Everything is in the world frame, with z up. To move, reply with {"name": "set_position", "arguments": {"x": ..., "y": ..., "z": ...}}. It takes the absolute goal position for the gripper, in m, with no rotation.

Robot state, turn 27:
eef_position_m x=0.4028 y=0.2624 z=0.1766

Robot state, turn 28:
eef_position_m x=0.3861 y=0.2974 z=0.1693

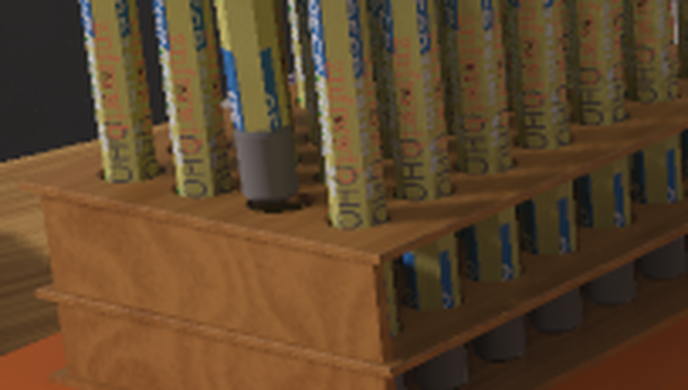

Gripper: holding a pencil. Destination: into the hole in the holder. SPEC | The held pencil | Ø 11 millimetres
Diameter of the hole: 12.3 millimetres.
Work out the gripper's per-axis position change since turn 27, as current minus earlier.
x=-0.0167 y=0.0350 z=-0.0073
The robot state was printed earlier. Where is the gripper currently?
x=0.3861 y=0.2974 z=0.1693
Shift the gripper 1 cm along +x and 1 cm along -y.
{"name": "set_position", "arguments": {"x": 0.3961, "y": 0.2874, "z": 0.1693}}
